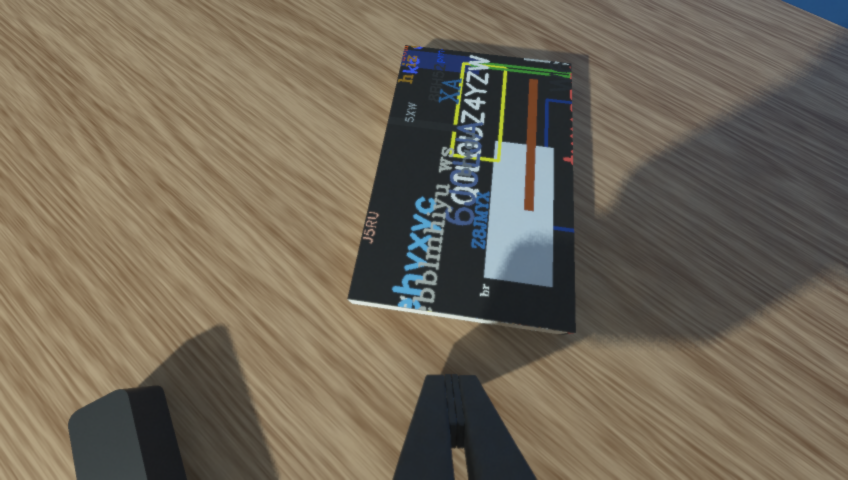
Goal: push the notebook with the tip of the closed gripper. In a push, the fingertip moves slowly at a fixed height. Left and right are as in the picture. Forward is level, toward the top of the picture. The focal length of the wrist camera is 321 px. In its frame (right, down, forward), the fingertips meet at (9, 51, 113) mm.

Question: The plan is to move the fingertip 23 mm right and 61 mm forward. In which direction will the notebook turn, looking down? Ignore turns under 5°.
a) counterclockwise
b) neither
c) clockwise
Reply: a

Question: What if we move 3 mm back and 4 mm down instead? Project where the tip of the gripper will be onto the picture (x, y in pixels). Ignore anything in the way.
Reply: (450, 392)

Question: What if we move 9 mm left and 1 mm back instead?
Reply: (426, 387)
